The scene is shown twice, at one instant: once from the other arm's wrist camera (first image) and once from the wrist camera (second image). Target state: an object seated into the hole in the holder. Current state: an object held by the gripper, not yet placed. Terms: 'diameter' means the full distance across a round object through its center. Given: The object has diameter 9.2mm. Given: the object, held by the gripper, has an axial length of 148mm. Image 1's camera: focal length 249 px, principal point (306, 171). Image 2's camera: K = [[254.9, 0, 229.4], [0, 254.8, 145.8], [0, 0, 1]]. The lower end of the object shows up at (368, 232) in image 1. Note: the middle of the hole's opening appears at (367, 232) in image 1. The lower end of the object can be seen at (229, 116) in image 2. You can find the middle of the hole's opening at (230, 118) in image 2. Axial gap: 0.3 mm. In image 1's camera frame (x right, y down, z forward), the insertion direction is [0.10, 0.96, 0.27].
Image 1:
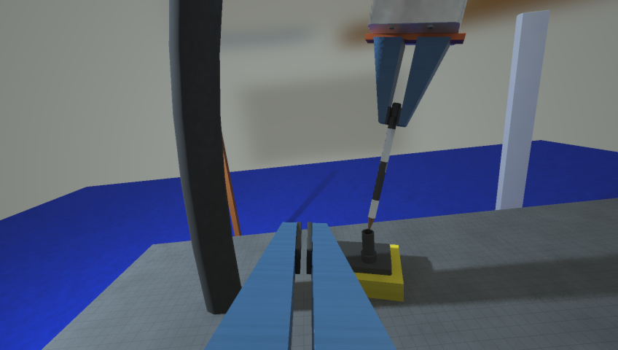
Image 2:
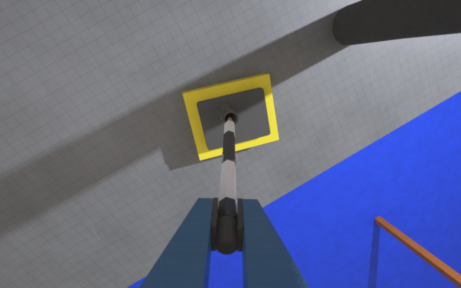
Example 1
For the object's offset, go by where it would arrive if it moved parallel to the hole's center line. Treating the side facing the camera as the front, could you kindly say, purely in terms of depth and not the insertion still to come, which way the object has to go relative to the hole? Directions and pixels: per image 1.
Toward the back
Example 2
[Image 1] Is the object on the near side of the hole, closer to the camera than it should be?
Yes
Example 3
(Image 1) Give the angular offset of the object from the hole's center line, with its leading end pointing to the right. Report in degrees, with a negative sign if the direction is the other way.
-14
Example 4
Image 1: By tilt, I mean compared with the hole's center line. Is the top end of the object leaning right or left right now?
Right
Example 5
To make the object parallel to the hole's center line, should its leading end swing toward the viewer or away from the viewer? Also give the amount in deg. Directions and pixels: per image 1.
Away, 7°
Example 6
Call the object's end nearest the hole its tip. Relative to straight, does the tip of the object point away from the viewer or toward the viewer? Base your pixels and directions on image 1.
toward
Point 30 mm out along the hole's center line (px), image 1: (366, 208)
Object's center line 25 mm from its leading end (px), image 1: (372, 212)
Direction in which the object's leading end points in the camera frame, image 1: [-0.16, 0.97, 0.19]
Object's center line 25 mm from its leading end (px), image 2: (229, 127)
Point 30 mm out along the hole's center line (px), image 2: (237, 125)
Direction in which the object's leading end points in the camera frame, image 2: [0.01, -0.46, 0.89]
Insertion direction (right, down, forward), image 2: [-0.19, -0.28, 0.94]
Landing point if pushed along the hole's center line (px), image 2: (229, 116)
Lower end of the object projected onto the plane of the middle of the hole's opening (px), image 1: (368, 232)
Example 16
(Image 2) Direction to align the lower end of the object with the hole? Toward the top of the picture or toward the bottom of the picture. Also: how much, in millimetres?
Down, 2 mm
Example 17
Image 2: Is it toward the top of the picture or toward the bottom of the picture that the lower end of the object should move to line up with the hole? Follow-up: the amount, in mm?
Down, 2 mm
